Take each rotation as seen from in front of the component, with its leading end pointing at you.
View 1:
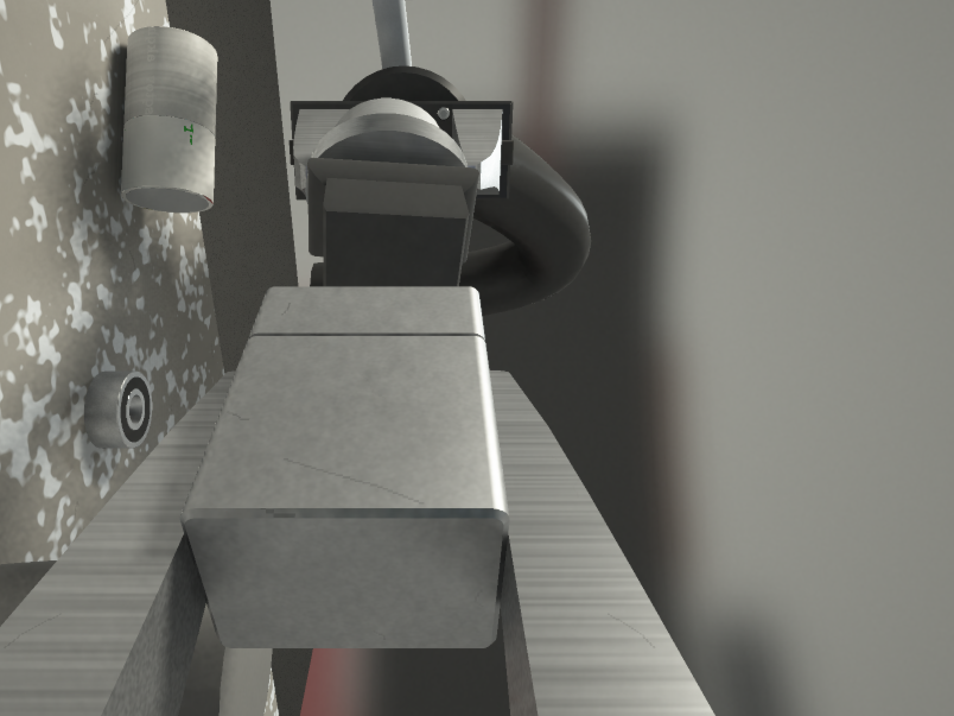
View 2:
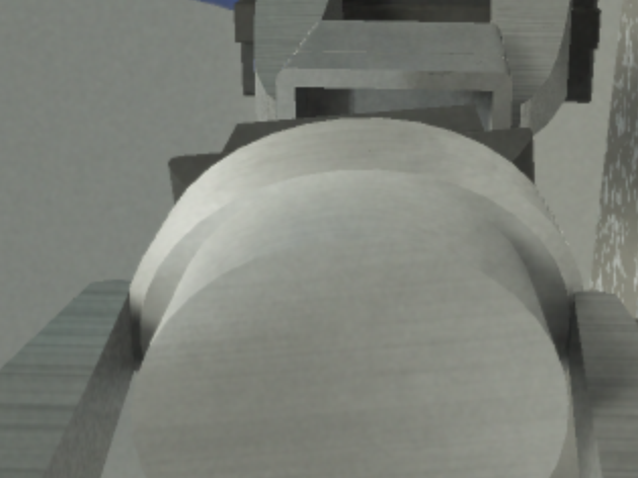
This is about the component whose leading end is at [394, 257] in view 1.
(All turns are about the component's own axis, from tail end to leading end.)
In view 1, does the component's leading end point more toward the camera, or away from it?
Toward

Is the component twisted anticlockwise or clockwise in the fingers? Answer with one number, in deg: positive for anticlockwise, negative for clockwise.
-5
